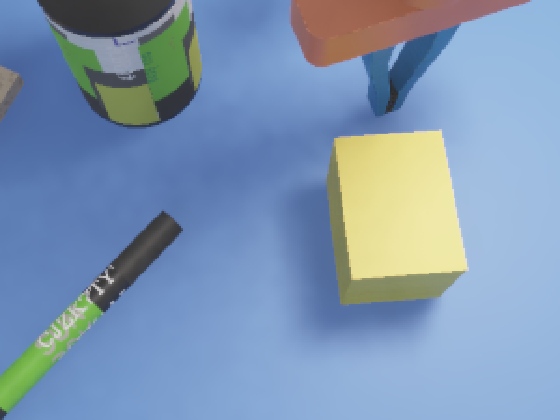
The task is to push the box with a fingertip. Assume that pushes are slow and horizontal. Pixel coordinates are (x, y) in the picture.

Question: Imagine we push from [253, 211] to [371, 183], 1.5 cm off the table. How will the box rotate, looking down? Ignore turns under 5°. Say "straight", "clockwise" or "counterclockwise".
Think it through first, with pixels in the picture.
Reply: In the picture, it goes mostly right.
The center of mass is at [389, 220]. Projected to the push's height, it's at [384, 229].
The push's line passes above the center of mass.
Pushing right, above the center of mass, turns it clockwise.
Answer: clockwise
